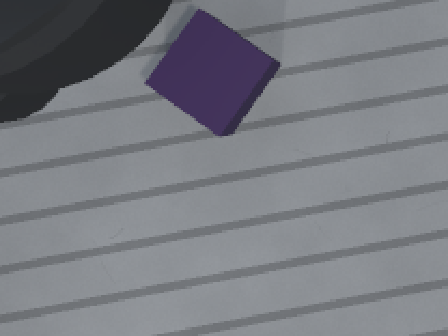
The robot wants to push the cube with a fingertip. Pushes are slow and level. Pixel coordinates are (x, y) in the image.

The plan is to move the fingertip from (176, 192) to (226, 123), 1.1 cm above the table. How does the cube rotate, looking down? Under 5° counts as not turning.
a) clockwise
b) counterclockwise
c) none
b
